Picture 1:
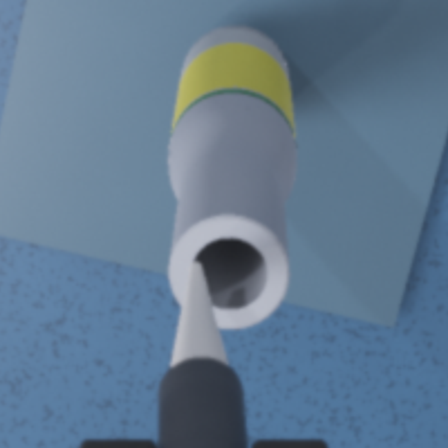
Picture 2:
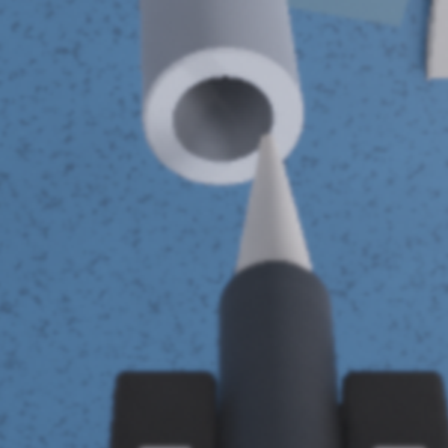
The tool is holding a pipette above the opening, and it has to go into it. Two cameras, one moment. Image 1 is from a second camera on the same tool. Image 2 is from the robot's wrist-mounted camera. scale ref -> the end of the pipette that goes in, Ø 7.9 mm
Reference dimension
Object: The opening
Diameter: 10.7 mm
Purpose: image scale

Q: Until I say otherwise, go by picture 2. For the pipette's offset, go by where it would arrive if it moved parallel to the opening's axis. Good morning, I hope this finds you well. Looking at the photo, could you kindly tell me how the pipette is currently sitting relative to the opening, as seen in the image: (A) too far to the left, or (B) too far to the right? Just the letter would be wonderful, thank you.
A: B
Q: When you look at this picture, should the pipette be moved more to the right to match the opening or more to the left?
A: left
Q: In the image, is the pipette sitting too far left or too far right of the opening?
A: Right
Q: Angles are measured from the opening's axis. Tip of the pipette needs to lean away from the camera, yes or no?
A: No
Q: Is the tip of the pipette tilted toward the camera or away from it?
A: away
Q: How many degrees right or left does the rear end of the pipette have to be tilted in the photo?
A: 2° right.
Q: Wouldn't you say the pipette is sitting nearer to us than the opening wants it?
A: No
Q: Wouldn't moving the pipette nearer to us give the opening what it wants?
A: Yes
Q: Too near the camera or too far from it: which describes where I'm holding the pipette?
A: Too far from it.
